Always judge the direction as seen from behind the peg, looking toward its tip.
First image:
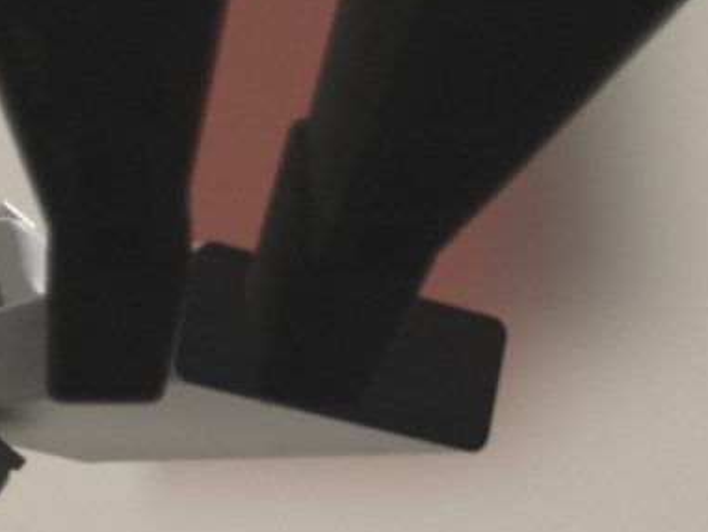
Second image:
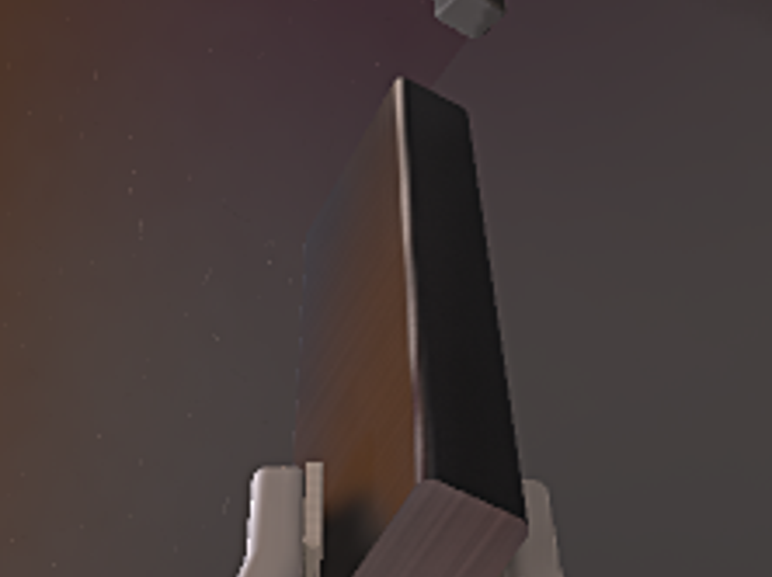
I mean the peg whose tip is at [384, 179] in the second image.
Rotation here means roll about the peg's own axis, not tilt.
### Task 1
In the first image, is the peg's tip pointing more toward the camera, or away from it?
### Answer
toward
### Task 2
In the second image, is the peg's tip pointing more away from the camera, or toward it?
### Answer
away
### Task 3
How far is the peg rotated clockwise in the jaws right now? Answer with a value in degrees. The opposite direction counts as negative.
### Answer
25
